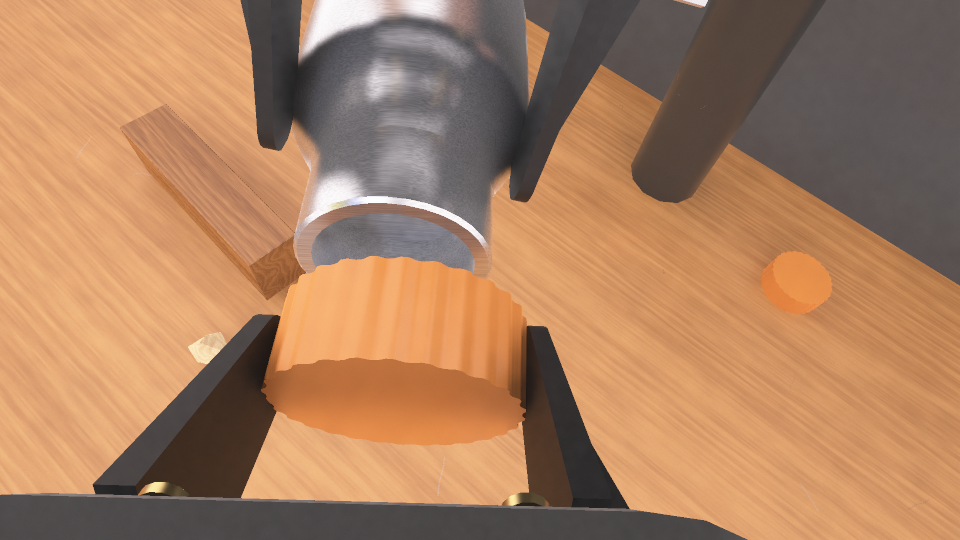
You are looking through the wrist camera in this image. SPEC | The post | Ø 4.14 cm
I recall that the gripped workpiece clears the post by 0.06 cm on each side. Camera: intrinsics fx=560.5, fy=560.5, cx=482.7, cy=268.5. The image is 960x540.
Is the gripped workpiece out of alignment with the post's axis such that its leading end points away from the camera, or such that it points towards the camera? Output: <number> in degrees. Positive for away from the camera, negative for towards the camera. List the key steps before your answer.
Leading end at (408,321)
10 mm back along its center line: (401,369)
If it were straight, that would be at (403,369)
The difference has a component of 0.5 px away from the camera
At about 2.14 px/mm, that's 0.5 / 2.14 = 0.2 mm
Its rear end leans asin(0.2 / 10) = 1° that way, so its leading end points towards the camera
=> -1
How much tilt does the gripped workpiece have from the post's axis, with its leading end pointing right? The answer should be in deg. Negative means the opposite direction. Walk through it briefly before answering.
Leading end at (408,321)
10 mm back along its center line: (401,369)
If it were straight, that would be at (403,369)
The difference has a component of 1.6 px left
At about 5.42 px/mm, that's 1.6 / 5.42 = 0.3 mm
Its rear end leans asin(0.3 / 10) = 2° that way, so its leading end points right
=> 2
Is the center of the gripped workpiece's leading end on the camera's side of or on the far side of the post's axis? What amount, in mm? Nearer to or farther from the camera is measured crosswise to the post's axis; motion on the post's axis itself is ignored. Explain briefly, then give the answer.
Leading end at (408,321), post at (394,264)
Gap along the axis ≈ 14.0 mm
Pushed straight on, it lands at (413,262)
Its miss has a component of 3.9 px towards the camera
Scale that way ≈ 2.63 px/mm
Offset = 3.9 / 2.63 = 1.5 mm
=> Camera's side, 1.5 mm
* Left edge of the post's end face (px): (297,253)
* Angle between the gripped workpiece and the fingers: 33°
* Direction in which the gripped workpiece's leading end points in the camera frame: [0.05, -0.84, 0.54]
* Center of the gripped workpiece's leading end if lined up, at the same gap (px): (387,323)
